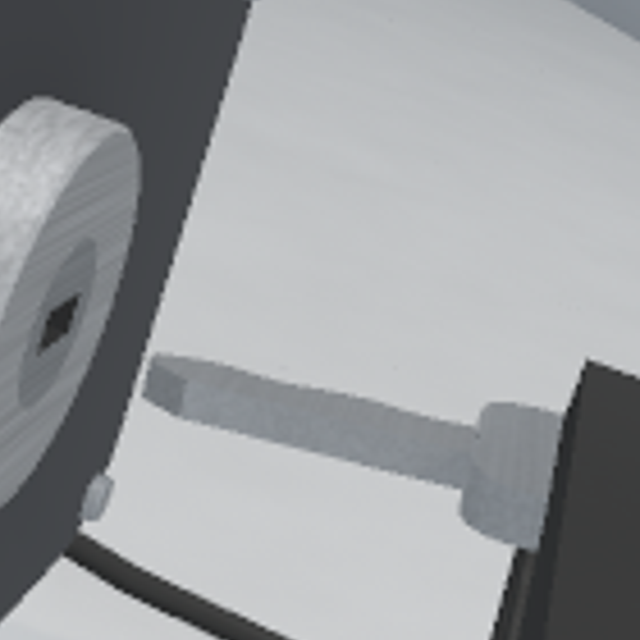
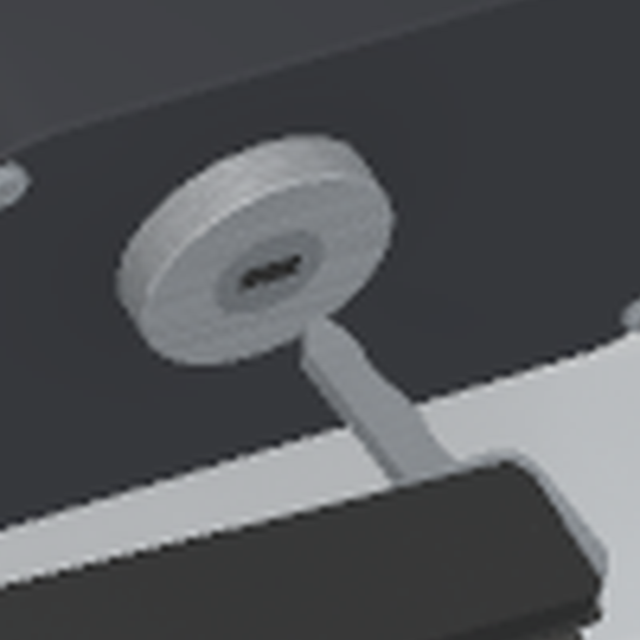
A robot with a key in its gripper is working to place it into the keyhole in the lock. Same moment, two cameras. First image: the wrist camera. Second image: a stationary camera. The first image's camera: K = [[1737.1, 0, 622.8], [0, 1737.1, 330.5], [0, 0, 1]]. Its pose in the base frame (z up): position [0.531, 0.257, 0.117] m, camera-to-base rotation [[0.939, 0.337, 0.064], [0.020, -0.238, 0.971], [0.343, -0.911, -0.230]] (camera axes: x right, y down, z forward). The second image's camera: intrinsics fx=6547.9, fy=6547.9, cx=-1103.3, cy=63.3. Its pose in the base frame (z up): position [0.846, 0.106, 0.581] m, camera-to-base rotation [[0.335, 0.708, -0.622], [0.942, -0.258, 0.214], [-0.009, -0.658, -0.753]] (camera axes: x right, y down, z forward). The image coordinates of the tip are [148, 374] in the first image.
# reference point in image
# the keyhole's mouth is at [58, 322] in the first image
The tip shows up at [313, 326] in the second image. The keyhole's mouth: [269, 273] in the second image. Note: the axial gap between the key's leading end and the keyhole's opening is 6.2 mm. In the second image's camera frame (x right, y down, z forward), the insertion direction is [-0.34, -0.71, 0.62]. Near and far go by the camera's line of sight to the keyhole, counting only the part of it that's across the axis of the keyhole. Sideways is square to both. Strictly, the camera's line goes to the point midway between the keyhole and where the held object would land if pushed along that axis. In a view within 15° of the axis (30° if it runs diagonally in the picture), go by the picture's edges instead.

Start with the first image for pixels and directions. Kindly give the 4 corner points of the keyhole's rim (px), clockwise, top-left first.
[48, 312], [80, 290], [68, 333], [35, 357]
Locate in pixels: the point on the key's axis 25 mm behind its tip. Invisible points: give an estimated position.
[507, 467]
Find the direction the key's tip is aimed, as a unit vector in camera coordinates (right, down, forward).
[-0.96, -0.26, -0.09]
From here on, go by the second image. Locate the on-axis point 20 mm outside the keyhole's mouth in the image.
[365, 423]
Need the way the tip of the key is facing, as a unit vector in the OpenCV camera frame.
[-0.38, -0.64, 0.67]
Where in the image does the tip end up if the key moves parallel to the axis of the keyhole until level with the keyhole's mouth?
[283, 281]
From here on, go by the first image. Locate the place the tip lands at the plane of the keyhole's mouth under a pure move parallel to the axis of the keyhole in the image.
[60, 343]
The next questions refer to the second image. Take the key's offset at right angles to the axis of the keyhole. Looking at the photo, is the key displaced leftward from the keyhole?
No
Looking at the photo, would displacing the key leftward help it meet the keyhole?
Yes
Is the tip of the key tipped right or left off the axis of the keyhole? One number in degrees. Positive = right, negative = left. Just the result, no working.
-5
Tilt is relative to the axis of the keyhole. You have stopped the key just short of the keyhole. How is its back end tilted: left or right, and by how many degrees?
Right, 5°
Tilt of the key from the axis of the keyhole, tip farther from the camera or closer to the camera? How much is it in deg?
farther, 2°
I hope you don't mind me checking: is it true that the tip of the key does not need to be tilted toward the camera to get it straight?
No
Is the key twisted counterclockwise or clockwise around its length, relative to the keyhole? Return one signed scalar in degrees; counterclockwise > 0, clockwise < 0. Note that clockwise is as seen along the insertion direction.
0
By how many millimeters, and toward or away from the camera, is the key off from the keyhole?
2.7 mm away from the camera.
